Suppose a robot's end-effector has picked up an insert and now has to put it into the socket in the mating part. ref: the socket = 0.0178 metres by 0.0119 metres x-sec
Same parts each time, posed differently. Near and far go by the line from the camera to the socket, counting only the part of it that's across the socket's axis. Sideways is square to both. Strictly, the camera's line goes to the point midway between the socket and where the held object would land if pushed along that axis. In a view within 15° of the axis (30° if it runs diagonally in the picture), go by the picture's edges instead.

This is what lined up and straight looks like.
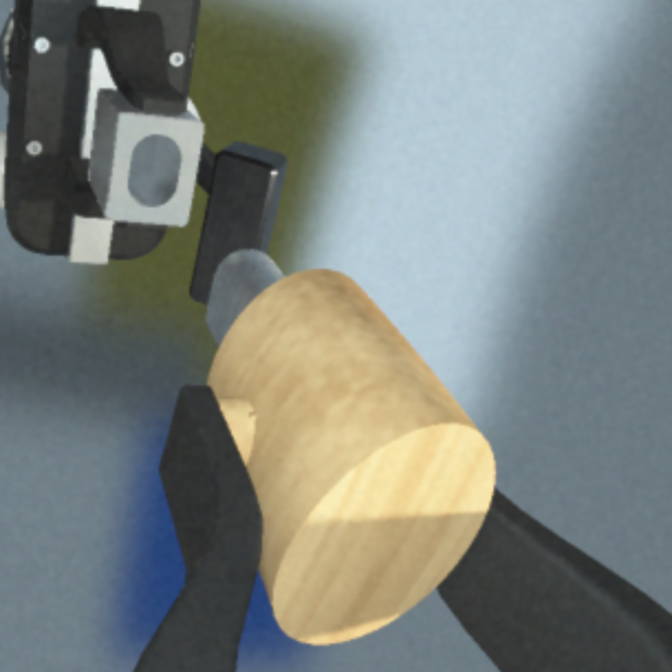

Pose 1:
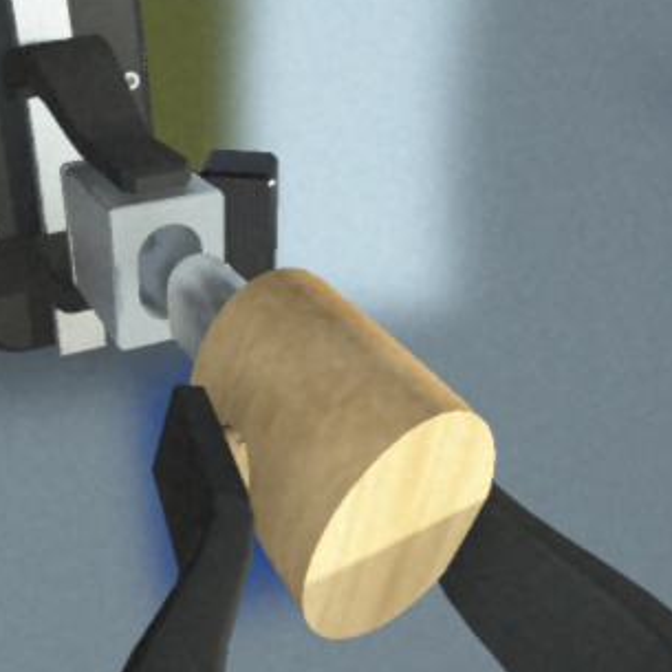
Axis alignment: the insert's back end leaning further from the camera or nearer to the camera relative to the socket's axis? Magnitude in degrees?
0°
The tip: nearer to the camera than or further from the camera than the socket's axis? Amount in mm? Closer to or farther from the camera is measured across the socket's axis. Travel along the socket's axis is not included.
Nearer, 0.4 mm
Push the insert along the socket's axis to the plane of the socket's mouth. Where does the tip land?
(170, 271)

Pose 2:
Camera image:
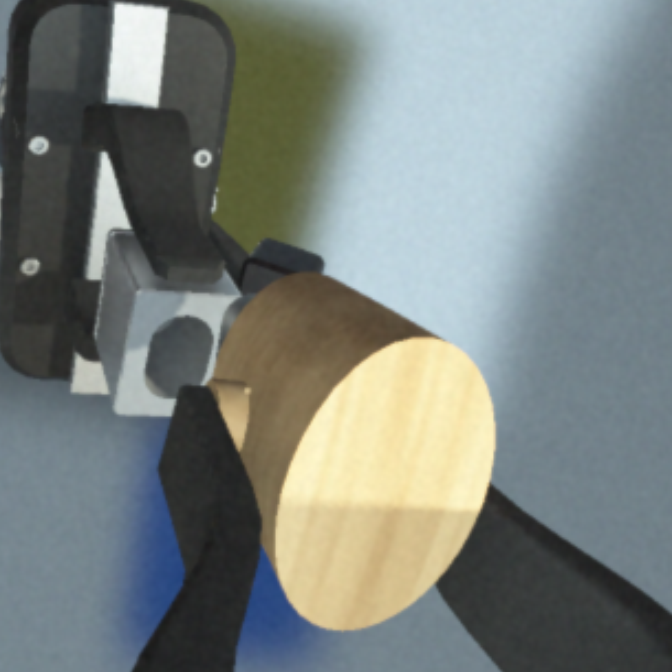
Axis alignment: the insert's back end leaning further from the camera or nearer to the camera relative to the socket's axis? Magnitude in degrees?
Nearer, 15°
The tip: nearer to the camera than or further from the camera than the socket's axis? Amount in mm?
Nearer, 4.2 mm
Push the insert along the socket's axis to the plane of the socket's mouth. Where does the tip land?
(228, 310)

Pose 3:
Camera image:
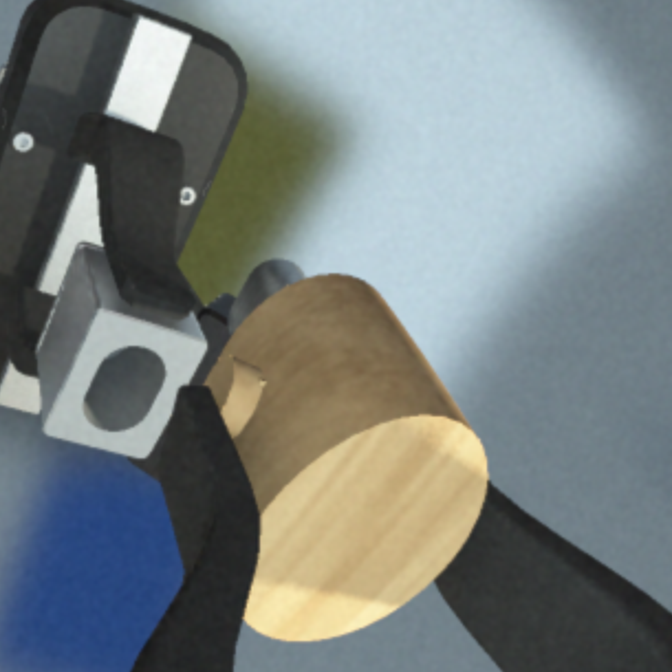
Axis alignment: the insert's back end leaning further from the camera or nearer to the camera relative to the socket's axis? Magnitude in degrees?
Nearer, 5°
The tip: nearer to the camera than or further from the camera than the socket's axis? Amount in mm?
Nearer, 5.2 mm
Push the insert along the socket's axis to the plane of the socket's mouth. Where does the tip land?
(265, 300)

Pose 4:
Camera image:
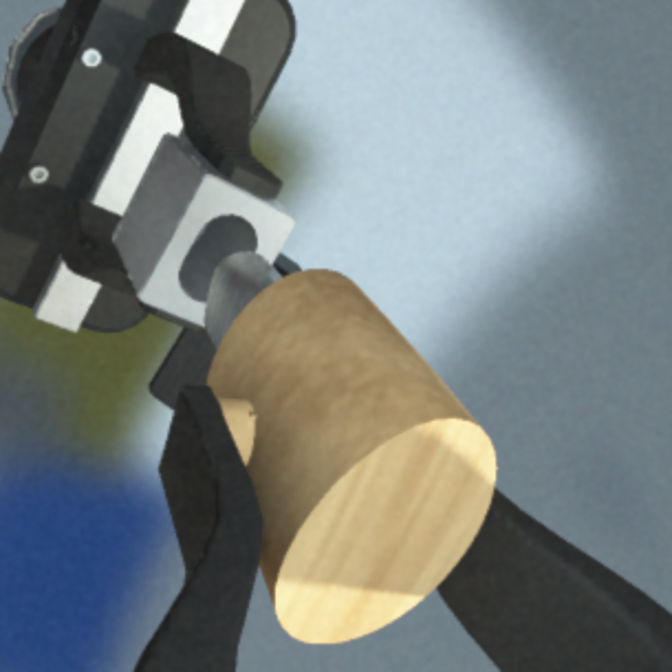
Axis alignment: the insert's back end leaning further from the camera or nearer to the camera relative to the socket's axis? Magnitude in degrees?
0°
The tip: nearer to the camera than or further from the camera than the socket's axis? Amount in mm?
Nearer, 1.9 mm
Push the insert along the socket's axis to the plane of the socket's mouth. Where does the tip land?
(209, 254)

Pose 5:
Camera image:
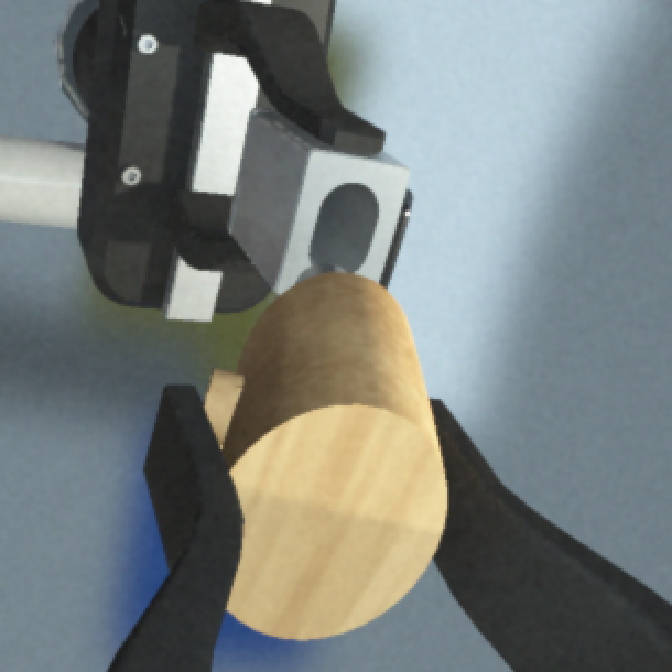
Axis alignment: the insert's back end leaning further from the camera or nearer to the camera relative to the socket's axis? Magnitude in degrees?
Nearer, 19°
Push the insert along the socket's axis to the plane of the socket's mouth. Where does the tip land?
(300, 283)

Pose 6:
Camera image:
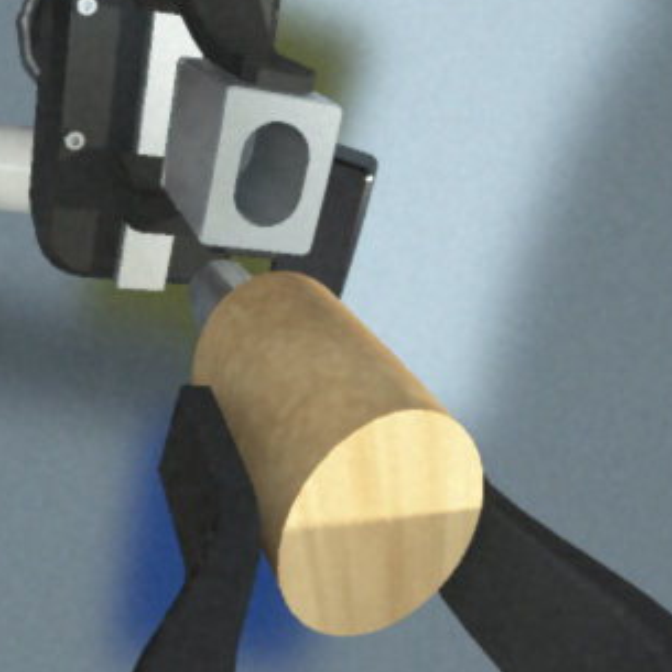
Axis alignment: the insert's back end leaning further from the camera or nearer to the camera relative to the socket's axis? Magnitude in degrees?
Nearer, 1°
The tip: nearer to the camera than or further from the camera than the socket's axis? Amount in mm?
Further, 8.0 mm
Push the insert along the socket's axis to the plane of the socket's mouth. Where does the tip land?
(210, 283)

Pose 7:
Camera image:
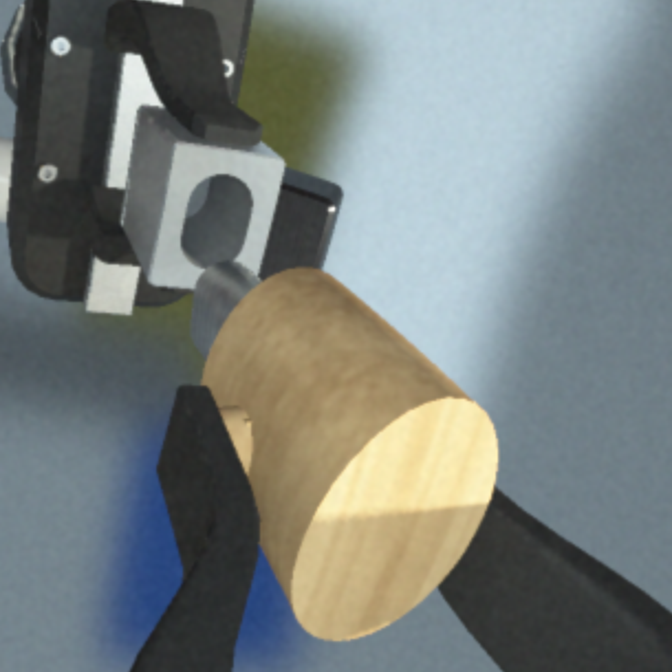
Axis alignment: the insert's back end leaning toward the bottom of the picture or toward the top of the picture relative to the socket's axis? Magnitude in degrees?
Up, 4°
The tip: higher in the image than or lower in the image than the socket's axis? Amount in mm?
Lower, 8.3 mm
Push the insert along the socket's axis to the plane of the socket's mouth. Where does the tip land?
(196, 266)
